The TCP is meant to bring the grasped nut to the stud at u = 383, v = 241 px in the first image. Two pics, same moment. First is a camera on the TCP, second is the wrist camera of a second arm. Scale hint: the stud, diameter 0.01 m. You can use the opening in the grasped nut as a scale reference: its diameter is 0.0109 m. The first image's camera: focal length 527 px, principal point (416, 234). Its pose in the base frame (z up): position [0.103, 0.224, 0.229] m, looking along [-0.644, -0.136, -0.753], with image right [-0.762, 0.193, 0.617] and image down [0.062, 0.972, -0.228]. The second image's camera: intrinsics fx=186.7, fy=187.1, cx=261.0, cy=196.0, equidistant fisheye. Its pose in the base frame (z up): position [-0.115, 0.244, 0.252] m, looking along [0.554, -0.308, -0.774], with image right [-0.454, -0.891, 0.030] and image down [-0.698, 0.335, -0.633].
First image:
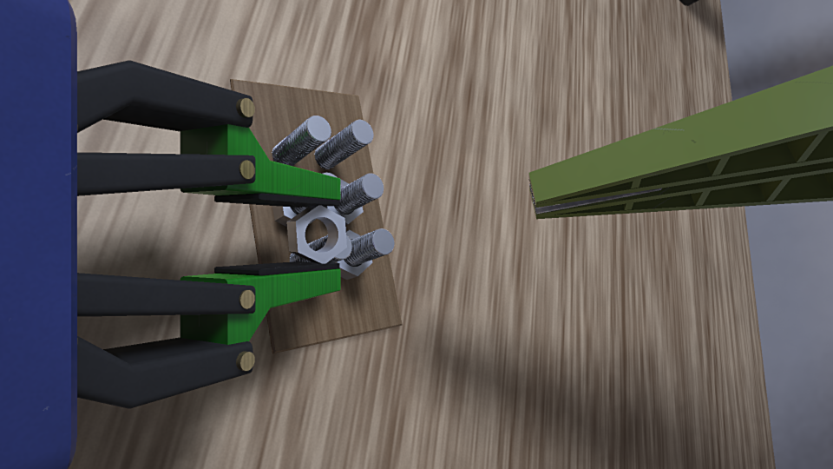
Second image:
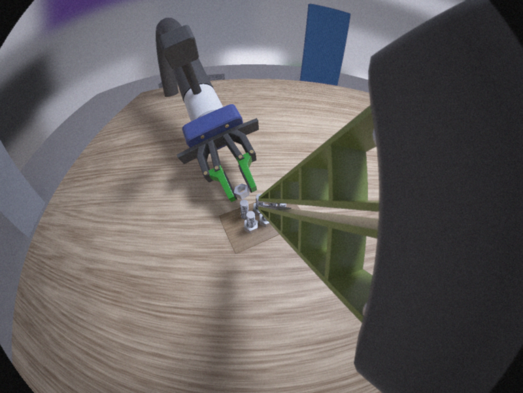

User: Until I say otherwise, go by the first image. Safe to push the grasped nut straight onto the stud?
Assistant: Not yet. Tilt the grasped nut's tail end 10 deg toward the top of the picture and 11 deg to the far side, pivoting on its leading end. Shift the grasped nut 11.6 mm toward the bottom of the picture and 27.3 mm to the far side. Then push it straight on.
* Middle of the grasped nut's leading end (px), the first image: (312, 234)
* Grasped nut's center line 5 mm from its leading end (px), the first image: (317, 234)
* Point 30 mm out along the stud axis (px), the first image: (438, 220)
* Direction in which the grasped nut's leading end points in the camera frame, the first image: [-0.53, 0.00, 0.85]
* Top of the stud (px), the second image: (250, 214)
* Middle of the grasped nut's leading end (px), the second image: (243, 193)
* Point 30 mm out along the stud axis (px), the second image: (250, 197)
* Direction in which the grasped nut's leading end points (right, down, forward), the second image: [0.23, 0.64, 0.74]
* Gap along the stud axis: 2.2 mm
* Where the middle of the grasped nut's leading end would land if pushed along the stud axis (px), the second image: (243, 194)
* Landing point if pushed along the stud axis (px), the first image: (308, 236)
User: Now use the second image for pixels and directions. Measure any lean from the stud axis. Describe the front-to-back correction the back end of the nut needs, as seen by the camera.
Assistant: Leaning toward the camera
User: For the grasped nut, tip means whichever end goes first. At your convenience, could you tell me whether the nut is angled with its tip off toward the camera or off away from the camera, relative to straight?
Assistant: Toward
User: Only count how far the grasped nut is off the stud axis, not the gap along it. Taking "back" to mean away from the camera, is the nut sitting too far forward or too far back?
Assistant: too far back
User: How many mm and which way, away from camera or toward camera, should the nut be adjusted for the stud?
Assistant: 28.8 mm toward the camera.
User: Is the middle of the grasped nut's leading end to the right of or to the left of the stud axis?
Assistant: Left
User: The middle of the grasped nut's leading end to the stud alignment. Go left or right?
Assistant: Right
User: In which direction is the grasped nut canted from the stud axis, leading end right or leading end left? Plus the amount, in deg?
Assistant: Right, 15 deg
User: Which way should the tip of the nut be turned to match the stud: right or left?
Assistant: Left
